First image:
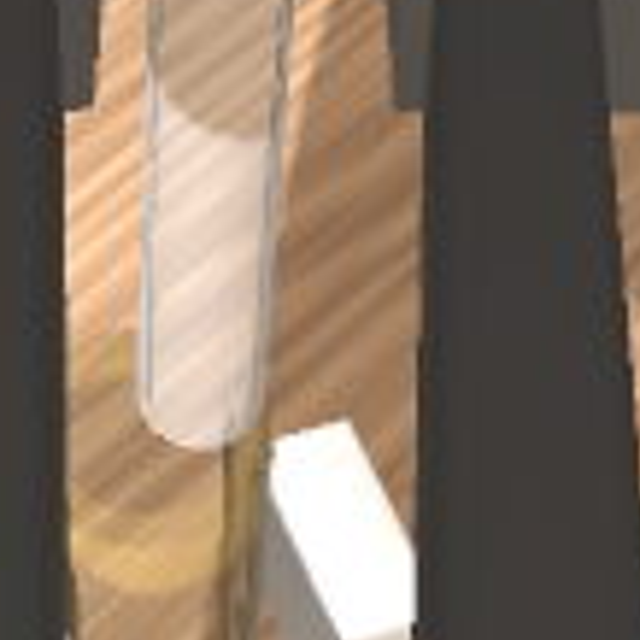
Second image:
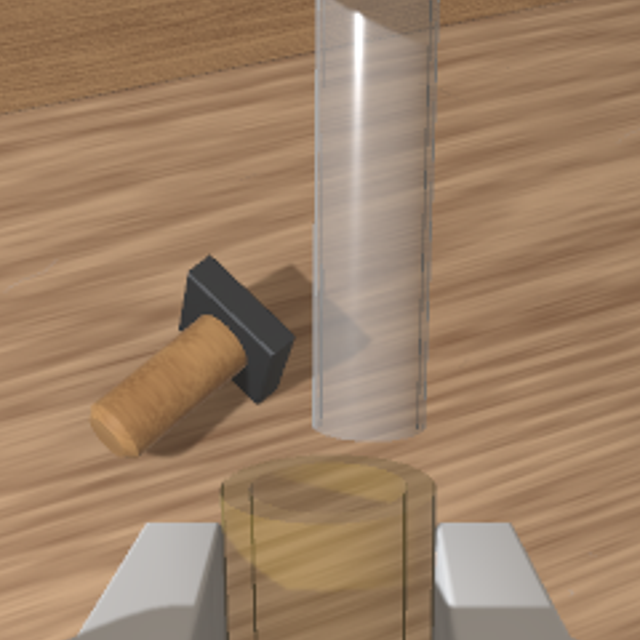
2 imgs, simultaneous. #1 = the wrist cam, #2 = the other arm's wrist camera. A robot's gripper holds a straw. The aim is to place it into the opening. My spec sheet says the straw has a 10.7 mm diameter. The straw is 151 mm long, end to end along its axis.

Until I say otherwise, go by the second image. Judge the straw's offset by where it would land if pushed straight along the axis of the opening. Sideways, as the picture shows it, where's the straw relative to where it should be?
Too far right
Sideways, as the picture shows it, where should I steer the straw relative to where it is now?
Further left
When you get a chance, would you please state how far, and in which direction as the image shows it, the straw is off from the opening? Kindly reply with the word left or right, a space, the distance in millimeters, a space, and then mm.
right 4.0 mm
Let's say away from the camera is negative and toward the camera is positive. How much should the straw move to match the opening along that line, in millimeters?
-2.3 mm
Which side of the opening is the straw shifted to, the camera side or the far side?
The camera side, 2.3 mm.
